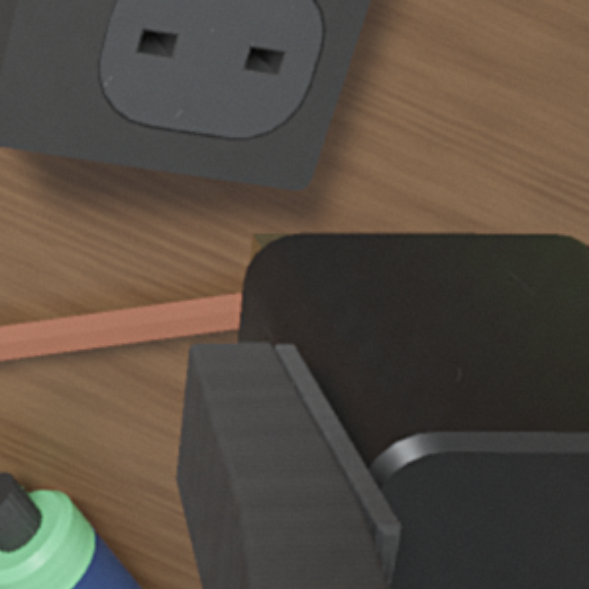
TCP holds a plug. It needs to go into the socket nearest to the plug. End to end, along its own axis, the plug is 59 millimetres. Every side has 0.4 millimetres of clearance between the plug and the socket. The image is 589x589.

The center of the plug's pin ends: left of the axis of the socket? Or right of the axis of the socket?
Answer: Left
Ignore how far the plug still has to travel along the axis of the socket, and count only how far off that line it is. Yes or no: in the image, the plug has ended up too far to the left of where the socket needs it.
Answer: Yes
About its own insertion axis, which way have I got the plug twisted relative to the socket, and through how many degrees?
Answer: Counterclockwise, through 11 degrees.
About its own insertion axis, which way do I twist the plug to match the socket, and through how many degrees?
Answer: Clockwise, through 11 degrees.
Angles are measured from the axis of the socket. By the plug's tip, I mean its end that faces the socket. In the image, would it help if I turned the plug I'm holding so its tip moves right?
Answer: No
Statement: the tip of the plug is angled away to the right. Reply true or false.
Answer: true
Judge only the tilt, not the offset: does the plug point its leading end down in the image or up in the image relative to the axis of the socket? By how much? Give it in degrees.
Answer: 2° down
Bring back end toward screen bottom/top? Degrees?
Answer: Toward screen bottom, 2°
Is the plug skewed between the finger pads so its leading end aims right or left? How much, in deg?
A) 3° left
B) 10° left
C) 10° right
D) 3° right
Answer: D
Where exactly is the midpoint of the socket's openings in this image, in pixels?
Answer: (211, 53)
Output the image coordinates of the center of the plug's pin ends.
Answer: (356, 245)
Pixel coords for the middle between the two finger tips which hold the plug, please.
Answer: (486, 408)
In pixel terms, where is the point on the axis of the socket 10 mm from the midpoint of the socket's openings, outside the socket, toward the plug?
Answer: (228, 70)
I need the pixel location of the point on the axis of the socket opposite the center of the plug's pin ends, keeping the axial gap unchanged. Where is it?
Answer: (389, 241)
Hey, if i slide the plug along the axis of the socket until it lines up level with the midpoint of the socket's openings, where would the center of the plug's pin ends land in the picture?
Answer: (189, 56)
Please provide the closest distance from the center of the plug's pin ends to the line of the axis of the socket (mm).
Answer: 4
